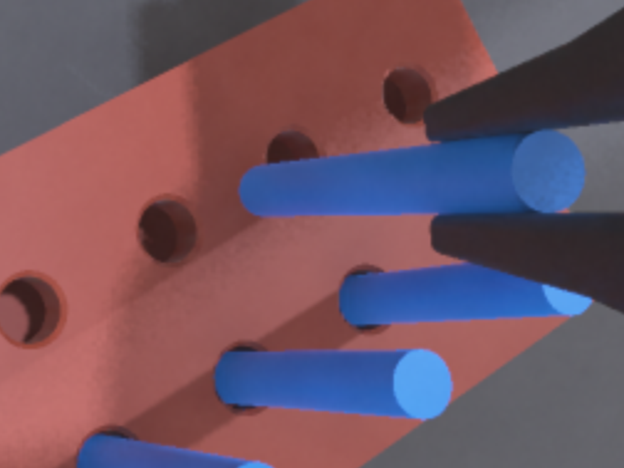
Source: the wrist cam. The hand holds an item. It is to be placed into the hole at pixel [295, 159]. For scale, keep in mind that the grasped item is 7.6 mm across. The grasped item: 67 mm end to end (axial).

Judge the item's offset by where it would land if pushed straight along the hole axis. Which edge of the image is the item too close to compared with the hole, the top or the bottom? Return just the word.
bottom
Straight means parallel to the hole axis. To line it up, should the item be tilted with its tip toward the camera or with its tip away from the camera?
Tilt it 7.6° with its tip toward the camera.
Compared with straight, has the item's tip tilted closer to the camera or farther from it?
Farther from the camera.
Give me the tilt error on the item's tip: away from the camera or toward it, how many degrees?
Away from the camera, 7.6°
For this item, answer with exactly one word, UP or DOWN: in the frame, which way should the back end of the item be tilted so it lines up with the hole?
UP
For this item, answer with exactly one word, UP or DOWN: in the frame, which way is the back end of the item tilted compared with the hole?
DOWN
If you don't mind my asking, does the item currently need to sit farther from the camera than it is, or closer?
farther
